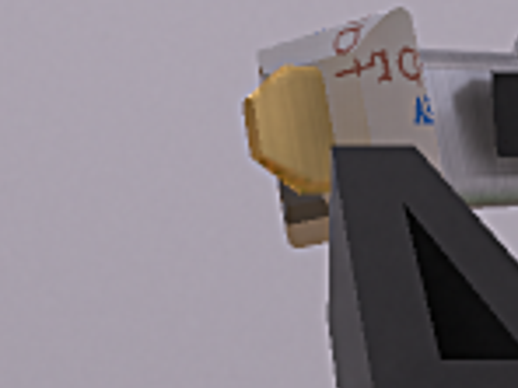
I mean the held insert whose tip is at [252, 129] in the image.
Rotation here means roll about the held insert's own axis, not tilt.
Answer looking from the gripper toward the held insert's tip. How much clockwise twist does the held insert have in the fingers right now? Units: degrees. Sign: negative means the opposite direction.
+11
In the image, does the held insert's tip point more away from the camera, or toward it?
toward
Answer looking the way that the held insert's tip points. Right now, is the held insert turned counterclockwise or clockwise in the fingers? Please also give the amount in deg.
clockwise, 11°
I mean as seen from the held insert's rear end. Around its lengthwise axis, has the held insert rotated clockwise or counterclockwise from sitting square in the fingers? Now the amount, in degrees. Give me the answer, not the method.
clockwise, 11°
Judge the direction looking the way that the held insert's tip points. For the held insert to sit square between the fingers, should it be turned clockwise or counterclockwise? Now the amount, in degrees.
counterclockwise, 11°
